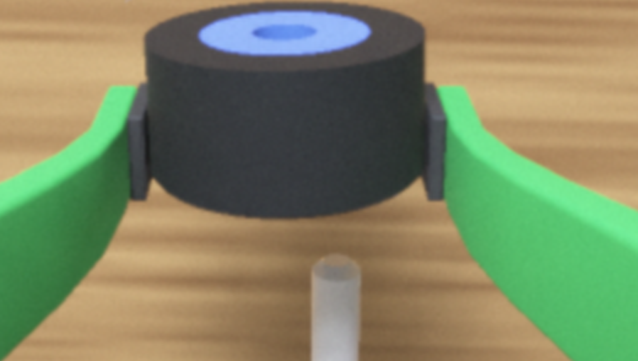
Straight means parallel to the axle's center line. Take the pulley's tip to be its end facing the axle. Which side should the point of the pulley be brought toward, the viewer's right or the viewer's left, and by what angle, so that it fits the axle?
The viewer's left, 2°
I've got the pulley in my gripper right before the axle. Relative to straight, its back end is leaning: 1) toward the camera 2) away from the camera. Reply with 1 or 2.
2
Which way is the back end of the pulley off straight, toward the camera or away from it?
Away from the camera, by 2°.
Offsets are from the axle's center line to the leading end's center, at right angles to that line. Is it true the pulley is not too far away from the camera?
Yes
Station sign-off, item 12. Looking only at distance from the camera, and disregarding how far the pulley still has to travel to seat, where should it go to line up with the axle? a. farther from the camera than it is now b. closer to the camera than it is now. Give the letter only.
a
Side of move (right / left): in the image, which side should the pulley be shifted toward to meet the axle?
Right
